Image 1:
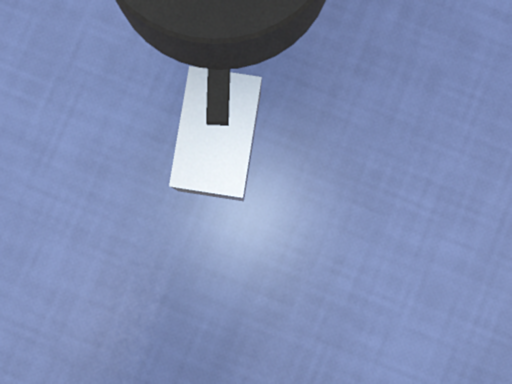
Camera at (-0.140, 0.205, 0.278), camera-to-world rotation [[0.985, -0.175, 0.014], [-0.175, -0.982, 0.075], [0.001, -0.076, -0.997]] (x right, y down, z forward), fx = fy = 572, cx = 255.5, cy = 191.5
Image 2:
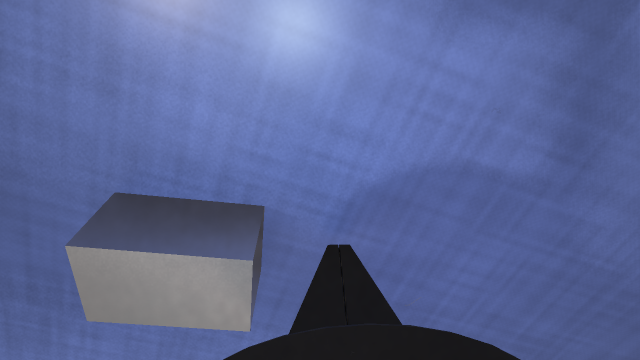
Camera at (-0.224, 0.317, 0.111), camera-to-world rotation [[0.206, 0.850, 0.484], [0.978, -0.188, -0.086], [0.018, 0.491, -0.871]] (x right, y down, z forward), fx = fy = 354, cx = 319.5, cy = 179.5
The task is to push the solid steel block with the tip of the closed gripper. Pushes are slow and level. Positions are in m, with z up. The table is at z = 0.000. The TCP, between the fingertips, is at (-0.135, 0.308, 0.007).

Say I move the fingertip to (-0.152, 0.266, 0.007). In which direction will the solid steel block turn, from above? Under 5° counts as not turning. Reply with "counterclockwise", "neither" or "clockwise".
counterclockwise

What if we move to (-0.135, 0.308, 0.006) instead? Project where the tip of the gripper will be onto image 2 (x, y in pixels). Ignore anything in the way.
(338, 248)

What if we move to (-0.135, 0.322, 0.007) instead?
(375, 243)

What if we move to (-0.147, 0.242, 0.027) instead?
(137, 297)
